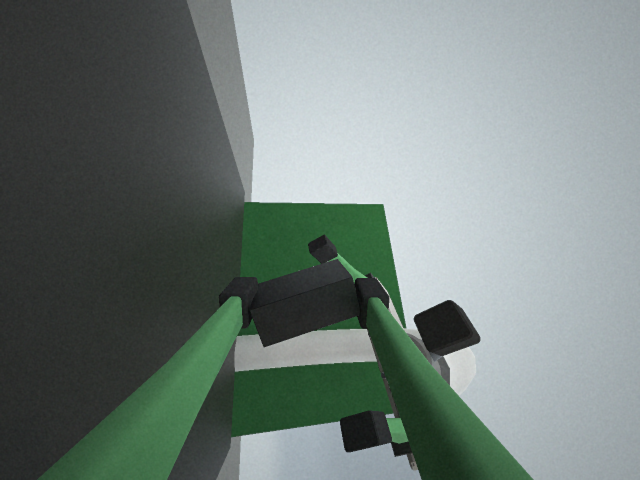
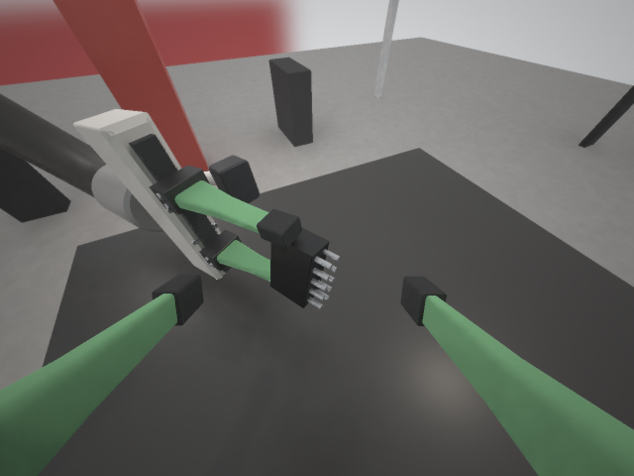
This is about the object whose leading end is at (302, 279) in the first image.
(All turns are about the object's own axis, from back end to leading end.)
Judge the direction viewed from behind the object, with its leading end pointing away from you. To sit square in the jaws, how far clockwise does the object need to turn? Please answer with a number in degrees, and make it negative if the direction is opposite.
17

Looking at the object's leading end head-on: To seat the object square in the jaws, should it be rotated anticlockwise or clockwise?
anticlockwise

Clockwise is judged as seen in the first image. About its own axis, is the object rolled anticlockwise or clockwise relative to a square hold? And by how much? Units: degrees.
anticlockwise, 17°

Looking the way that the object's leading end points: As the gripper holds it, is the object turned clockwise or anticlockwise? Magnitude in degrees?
anticlockwise, 17°
